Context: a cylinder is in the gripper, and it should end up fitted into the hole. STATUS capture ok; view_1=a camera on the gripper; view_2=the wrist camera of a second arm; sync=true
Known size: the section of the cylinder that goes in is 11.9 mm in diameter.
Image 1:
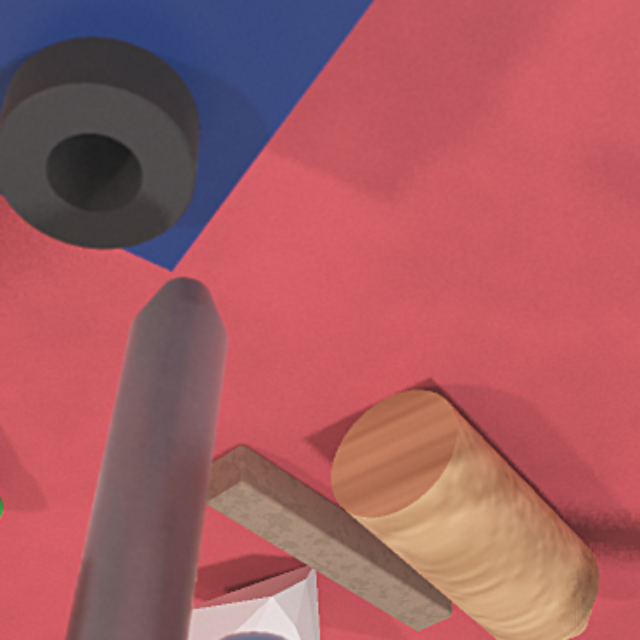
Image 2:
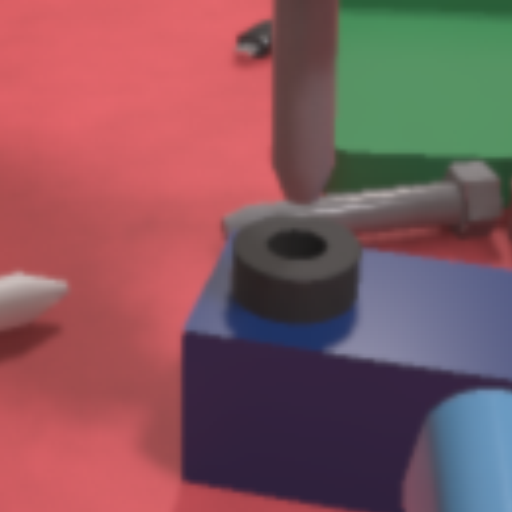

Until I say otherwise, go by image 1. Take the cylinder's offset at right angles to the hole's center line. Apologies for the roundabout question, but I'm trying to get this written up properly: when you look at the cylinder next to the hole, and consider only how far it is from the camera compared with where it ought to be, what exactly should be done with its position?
Move it closer to the camera

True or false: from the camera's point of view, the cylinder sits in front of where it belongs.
False

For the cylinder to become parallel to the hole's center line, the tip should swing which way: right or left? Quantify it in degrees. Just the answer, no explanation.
left, 3.8°

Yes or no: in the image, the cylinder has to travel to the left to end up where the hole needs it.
Yes
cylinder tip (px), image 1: (185, 296)
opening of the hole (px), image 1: (94, 173)
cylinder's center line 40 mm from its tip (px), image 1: (139, 563)
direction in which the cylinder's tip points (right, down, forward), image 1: [0.10, -0.76, 0.64]
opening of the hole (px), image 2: (297, 244)
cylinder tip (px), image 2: (301, 197)
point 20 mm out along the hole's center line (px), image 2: (301, 156)
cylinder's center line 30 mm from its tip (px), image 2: (305, 45)
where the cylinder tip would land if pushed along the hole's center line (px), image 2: (296, 279)
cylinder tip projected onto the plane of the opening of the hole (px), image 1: (192, 202)

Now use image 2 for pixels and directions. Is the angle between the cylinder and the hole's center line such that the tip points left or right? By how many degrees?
right, 1.2°

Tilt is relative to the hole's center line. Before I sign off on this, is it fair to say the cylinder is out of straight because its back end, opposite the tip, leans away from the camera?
Yes

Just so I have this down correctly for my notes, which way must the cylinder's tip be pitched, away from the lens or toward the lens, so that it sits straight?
Away
